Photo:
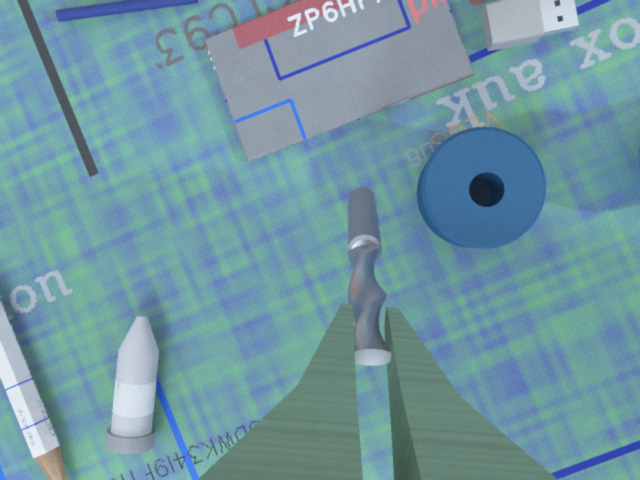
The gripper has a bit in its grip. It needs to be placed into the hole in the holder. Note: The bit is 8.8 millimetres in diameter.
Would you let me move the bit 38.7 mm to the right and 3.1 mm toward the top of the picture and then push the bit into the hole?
No. Tilt the bit's back end 3° to the left and 26° toward the top of the picture, pivoting on its leading end. Then make that move, and push it straight in.
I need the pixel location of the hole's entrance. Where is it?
(486, 189)
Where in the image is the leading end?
(361, 199)
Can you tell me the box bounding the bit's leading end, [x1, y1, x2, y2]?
[350, 188, 373, 209]
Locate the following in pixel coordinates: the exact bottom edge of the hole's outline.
(486, 207)
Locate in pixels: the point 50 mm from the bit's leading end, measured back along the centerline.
(366, 281)
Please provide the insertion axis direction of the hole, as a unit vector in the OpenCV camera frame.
[0.10, 0.00, 1.00]
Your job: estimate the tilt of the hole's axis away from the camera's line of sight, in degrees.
12°
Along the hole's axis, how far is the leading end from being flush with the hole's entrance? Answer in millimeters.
Unclear from nearly end-on: about 0 to 10 mm. A side view would help.
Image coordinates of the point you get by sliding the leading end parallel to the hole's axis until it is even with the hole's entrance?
(362, 200)
